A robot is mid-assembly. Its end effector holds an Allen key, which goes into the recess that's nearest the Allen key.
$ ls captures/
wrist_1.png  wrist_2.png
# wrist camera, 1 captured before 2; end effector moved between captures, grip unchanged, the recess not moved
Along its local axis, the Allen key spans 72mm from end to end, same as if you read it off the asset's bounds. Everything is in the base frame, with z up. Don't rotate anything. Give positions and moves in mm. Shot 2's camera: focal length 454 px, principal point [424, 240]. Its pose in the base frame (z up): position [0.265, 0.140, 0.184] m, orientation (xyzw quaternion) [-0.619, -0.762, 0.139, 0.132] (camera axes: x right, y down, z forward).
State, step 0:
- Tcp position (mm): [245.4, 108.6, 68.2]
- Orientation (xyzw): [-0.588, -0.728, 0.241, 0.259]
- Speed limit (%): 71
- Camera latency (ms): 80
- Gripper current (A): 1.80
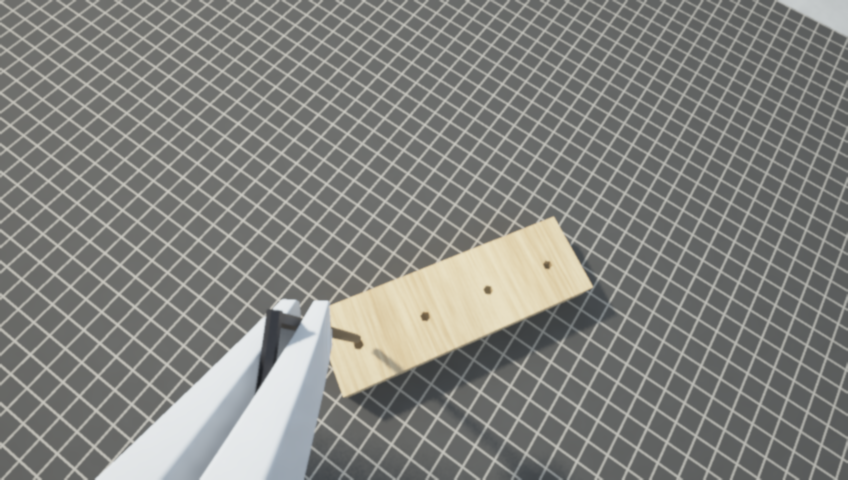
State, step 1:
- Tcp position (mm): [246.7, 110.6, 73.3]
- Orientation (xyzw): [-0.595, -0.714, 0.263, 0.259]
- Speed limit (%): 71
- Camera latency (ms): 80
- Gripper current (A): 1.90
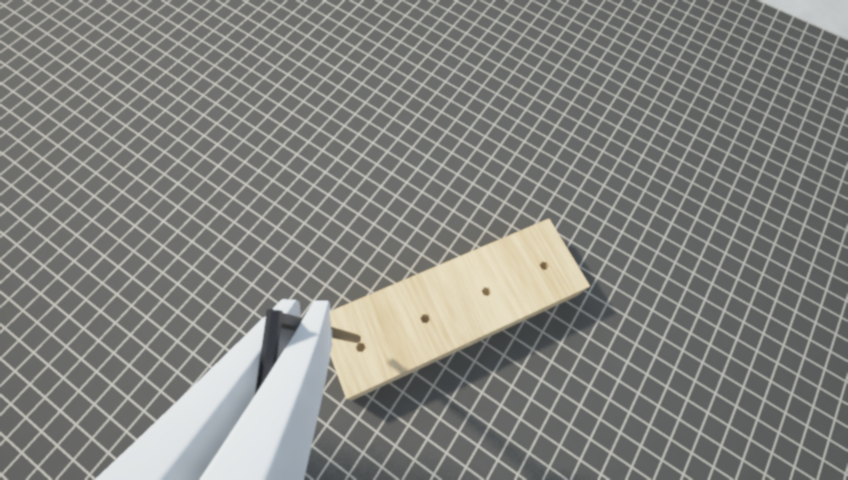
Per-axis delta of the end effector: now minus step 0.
[1.3, 2.0, 5.1]

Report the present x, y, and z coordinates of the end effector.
[246.7, 110.6, 73.3]
